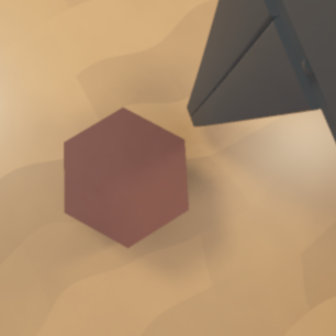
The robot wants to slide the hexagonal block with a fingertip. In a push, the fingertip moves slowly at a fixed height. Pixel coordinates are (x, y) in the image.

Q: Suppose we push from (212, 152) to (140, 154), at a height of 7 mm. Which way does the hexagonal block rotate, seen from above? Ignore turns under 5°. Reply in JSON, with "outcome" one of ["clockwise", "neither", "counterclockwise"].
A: {"outcome": "counterclockwise"}
